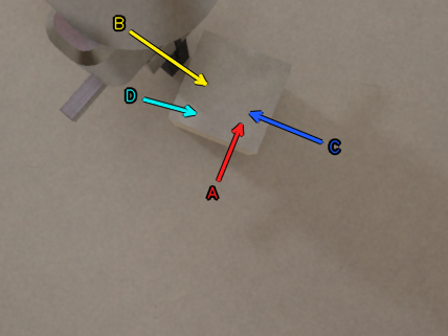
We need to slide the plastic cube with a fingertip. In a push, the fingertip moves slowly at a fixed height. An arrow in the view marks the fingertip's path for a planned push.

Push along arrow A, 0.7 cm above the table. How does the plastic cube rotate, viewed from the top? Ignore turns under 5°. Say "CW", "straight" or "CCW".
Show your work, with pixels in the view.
The push goes from (218, 180) to (240, 125).
In the view, it goes mostly up.
The center of mass is at (228, 98). Projected to the push's height, it's at (226, 102).
The push's line passes right of the center of mass.
Pushing up, right of the center of mass, turns it counterclockwise.
Answer: CCW
